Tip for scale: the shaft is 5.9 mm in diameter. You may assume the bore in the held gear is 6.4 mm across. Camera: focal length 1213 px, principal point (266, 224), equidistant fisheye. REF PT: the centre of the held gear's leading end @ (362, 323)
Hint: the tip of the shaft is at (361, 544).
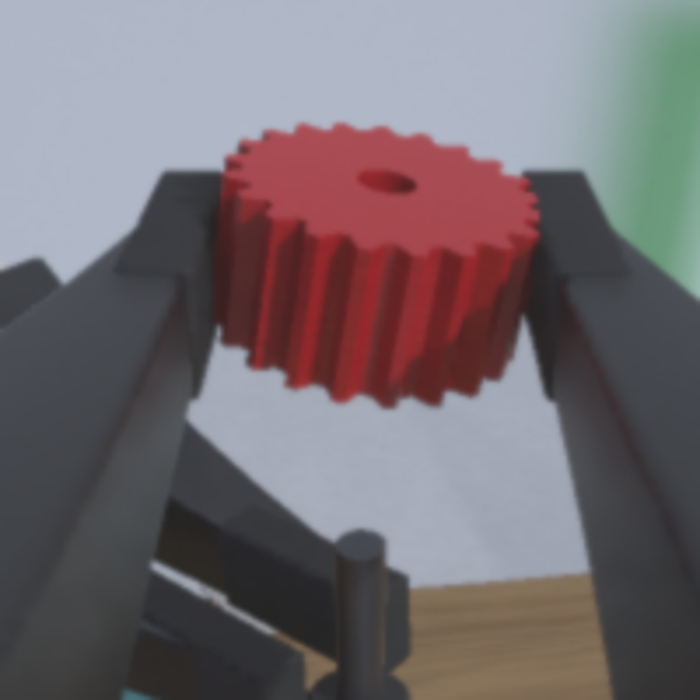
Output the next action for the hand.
Swing the held gear's tail end 8.9° left and 3.2° away from the camera, pivoting on its leading end. Shift the held gear 7.2 mm towards the camera. Then slide it straight on.

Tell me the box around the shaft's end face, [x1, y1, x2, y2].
[335, 529, 387, 559]

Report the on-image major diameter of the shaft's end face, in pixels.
52 px

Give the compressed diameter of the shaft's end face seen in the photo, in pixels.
31 px

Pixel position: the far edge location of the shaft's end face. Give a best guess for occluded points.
(361, 529)

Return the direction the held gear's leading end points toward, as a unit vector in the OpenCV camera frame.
[-0.12, 0.90, 0.42]

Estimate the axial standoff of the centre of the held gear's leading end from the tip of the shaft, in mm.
24.5 mm

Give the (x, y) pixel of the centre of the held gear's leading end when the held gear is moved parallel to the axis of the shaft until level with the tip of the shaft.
(361, 508)
